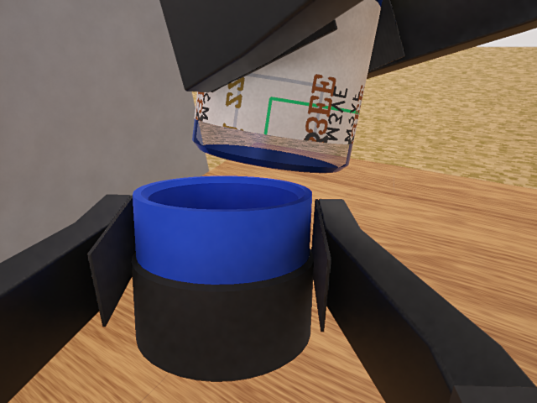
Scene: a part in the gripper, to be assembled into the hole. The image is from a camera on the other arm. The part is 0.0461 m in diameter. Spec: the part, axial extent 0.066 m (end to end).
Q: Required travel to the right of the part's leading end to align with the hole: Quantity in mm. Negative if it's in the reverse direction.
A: -14.0
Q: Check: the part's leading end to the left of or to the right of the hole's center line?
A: Right
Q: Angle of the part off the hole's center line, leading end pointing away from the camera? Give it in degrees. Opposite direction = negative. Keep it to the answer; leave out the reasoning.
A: 1
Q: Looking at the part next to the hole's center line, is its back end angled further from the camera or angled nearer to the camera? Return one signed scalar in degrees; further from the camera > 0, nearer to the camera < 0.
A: -1
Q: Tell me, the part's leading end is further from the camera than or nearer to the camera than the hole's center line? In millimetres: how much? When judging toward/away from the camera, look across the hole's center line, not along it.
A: 10.5 mm nearer
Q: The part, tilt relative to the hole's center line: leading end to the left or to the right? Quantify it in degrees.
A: 8° left
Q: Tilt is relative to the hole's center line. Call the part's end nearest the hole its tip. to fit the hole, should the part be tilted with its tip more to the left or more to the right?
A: right
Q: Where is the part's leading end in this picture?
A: [269, 157]
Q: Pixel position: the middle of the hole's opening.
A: [224, 190]
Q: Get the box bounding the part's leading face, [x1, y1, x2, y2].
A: [198, 144, 340, 173]
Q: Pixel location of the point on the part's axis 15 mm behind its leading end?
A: [277, 105]
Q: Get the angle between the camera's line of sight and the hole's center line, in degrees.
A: 79
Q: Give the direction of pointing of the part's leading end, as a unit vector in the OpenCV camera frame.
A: [-0.15, 0.96, 0.23]
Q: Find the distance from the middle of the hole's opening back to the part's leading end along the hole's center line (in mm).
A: 12.2
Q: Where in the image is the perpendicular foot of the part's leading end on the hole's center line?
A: [224, 152]
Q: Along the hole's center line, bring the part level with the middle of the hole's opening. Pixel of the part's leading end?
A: [269, 197]
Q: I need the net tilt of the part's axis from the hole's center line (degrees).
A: 8
